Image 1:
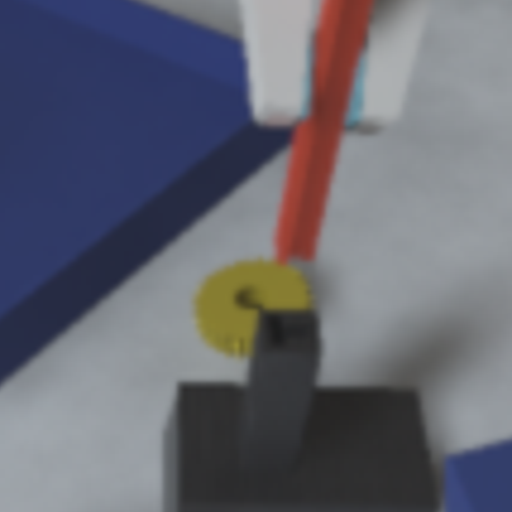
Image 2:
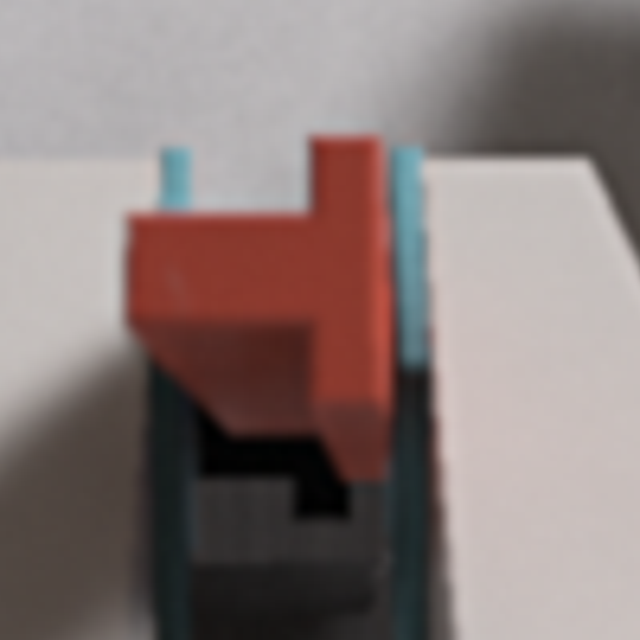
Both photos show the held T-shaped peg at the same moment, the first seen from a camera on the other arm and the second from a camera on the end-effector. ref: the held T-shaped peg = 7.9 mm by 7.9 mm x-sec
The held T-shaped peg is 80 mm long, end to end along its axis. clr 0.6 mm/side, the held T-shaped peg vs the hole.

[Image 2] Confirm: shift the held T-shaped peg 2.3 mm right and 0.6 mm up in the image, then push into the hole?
Not yet. That move goes the wrong way. Tilt the held T-shaped peg's back end 5° up in the image, pivoting on its tip. Shift the held T-shaped peg 2.3 mm left and 0.6 mm up in the image. Then slide it straight in.
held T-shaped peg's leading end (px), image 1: (293, 254)
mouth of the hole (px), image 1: (290, 330)
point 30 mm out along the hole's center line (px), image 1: (312, 222)
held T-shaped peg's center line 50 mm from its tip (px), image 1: (341, 33)
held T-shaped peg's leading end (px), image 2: (312, 398)
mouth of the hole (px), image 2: (269, 437)
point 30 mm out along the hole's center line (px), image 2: (266, 360)
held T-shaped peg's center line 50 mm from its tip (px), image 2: (282, 331)
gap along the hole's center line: 20.9 mm
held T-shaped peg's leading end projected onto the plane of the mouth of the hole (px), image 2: (310, 448)
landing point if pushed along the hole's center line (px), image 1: (279, 328)
